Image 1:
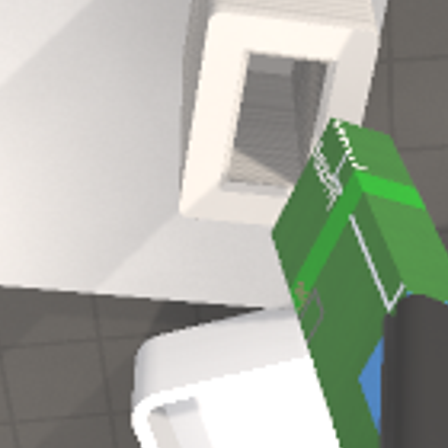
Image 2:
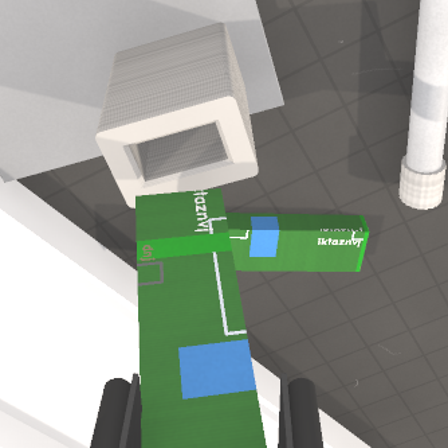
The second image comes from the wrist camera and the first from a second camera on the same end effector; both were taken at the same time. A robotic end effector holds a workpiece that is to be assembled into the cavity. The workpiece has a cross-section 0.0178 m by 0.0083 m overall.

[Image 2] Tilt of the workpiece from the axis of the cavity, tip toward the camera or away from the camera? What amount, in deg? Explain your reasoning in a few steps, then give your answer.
If it were straight, the workpiece would be seen about 39° from end-on
It's seen about 46° from end-on
Its rear end leans 46 - 39 = 7° away from the camera, so its tip points toward the camera
So: 7 degrees toward
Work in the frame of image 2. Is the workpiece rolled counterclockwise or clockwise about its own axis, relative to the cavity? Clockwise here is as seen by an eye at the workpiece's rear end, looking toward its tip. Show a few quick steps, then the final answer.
Across its tip, its midline runs from (136, 208) to (220, 201)
Matched to the cavity, that would run from (139, 216) to (219, 193)
So it's rolled about 16° clockwise
So: clockwise
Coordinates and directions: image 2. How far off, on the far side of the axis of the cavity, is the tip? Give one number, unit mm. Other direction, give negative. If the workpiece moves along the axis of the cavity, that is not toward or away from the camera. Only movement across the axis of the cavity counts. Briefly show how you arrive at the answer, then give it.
Image 2: tip at (179, 205), cavity at (179, 155)
Image 1: tip at (329, 183), cavity at (276, 126)
Let g be the gap along the axis, d the offset away from image 2's camera, and s the offset to the right in image 2
s ≈ 0.3 mm
In image 2 it looks 10.6 mm out along the axis: 0.56 g + 0.83 d = 10.6
In image 1 it looks 6.0 mm across the axis (right is positive): 0.84 d + 0.54 s = 6.0
Solving: g = 8.6 mm, d = 7.0 mm
So: +7.0
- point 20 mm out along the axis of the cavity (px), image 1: (284, 217)
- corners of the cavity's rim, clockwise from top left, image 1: (249, 56), (328, 66), (302, 193), (226, 185)
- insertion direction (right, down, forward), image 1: [-0.12, -0.50, 0.86]
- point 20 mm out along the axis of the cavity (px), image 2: (177, 214)
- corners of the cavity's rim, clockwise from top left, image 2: (128, 148), (215, 124), (228, 161), (144, 184)
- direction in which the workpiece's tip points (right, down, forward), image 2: [-0.14, -0.62, 0.77]
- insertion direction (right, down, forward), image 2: [-0.07, -0.52, 0.85]
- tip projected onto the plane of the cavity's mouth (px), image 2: (179, 180)
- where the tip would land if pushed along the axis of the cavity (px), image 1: (324, 145)
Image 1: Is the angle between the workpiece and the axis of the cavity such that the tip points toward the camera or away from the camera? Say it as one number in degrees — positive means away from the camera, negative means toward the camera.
0
